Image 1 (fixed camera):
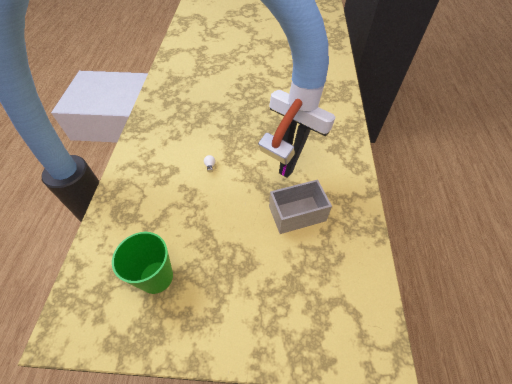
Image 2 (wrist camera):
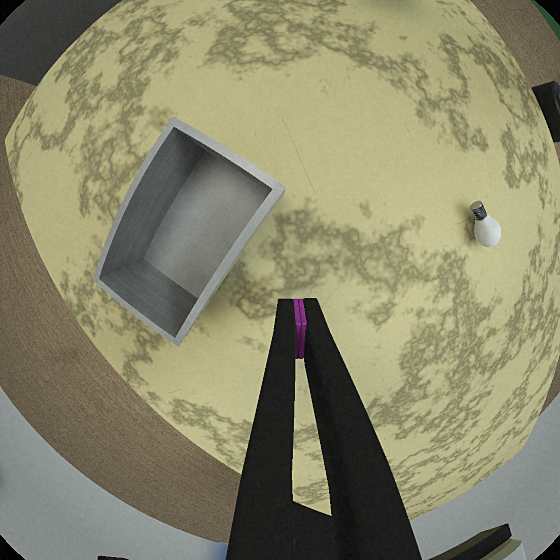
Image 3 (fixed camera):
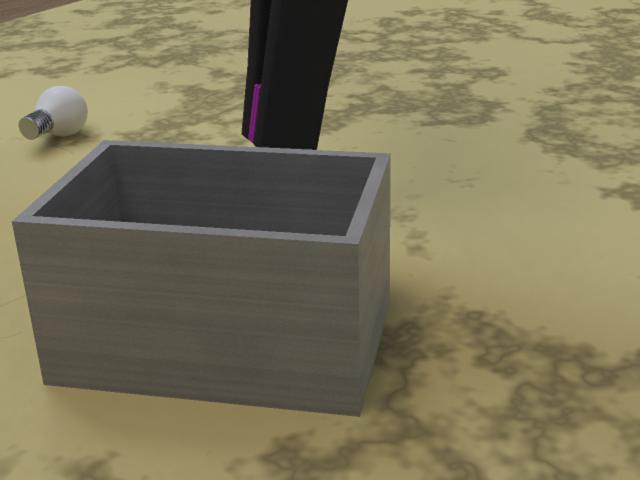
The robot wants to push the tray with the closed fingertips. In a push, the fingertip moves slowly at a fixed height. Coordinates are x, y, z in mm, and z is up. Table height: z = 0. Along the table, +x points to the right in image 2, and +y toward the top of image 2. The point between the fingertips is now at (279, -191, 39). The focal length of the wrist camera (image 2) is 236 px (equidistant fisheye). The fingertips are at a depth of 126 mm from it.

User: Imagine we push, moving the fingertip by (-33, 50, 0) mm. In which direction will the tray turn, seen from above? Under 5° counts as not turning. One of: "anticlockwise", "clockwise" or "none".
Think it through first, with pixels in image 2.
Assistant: The push goes from (296, 316) to (230, 221).
In image 2, it goes mostly up.
The center of mass is at (191, 231). Projected to the push's height, it's at (179, 234).
The push's line passes right of the center of mass.
Pushing up, right of the center of mass, turns it counterclockwise.
Answer: anticlockwise

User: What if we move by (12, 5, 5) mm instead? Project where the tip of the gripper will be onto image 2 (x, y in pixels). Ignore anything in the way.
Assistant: (321, 311)

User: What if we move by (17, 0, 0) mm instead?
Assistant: (328, 315)

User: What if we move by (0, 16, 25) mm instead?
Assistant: (302, 307)

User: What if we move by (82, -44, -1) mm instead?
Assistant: (409, 367)
